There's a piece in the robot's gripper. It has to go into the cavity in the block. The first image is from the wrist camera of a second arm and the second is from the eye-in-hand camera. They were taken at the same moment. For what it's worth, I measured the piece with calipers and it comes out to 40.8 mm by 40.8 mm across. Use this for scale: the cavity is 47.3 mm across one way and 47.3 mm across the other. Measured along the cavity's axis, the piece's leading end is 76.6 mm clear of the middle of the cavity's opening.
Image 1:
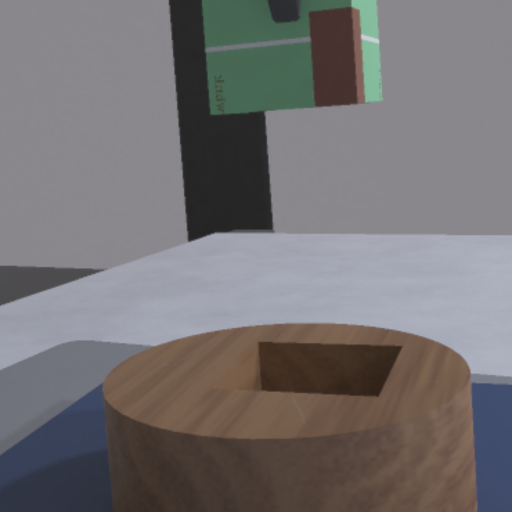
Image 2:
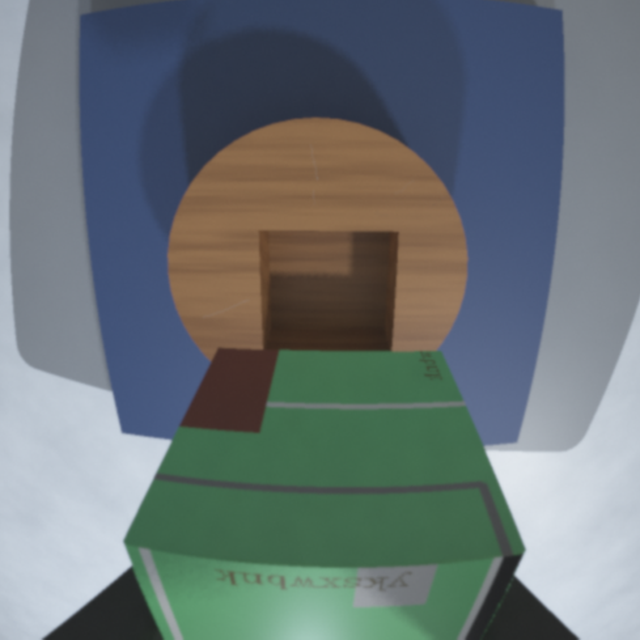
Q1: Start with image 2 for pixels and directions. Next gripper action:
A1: It's lined up and straight, so push it straight in.
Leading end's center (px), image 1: (300, 107)
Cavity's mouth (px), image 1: (311, 366)
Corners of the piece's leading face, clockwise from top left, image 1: (210, 115), (253, 110), (382, 101), (357, 104)
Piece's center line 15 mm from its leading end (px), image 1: (296, 55)
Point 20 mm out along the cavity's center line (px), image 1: (306, 300)
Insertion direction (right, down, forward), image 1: [0.08, 0.99, 0.08]
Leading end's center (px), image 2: (327, 439)
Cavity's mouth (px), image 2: (328, 297)
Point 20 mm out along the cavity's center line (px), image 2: (327, 319)
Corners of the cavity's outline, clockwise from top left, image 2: (258, 230), (398, 231), (391, 357), (263, 355)
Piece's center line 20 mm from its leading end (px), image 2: (325, 510)
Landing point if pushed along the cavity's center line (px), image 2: (330, 302)
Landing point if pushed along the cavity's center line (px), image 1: (317, 365)
